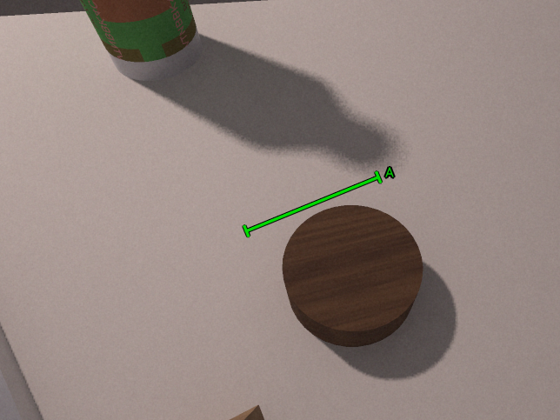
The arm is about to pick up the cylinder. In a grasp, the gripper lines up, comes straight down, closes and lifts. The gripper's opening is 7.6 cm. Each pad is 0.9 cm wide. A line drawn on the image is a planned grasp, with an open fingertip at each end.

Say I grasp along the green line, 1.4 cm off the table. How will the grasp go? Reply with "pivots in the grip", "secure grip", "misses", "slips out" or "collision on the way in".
misses
